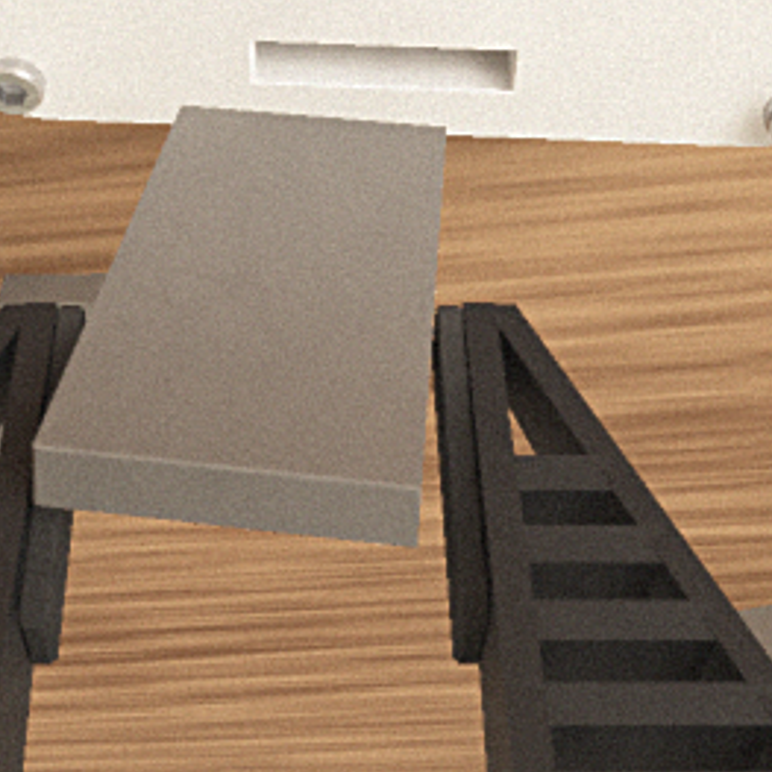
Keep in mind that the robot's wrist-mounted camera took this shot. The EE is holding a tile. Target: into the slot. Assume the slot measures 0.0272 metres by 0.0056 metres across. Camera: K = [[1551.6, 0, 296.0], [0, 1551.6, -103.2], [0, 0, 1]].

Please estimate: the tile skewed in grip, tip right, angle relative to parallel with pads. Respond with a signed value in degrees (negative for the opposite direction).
7

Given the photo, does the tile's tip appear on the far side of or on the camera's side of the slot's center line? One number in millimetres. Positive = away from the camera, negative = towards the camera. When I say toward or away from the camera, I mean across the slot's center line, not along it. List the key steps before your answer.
Tip at (312, 137), slot at (382, 67)
Gap along the axis ≈ 8.5 mm
Pushed straight in, it lands at (315, 79)
Its miss has a component of 15.0 px away from the camera
Scale that way ≈ 7.07 px/mm
Offset = 15.0 / 7.07 = 2.1 mm
=> 2.1

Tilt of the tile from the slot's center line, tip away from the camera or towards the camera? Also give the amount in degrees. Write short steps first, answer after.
If it were straight, the tile would be seen about 45° from end-on
It's seen about 28° from end-on
Its back end leans 45 - 28 = 17° towards the camera, so its tip points away from the camera
=> 17° away

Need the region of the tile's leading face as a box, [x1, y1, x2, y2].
[181, 103, 446, 171]

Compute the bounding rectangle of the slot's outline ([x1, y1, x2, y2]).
[251, 42, 516, 92]

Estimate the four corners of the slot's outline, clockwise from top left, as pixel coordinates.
(251, 42), (516, 51), (512, 92), (252, 82)

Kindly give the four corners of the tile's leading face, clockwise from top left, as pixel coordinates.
(181, 103), (446, 125), (443, 171), (181, 148)

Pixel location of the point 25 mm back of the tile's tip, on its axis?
(278, 272)

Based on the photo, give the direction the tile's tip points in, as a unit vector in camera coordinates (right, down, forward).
[0.12, -0.31, 0.94]

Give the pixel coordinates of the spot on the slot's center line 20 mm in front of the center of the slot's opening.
(381, 213)

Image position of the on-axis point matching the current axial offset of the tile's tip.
(382, 125)
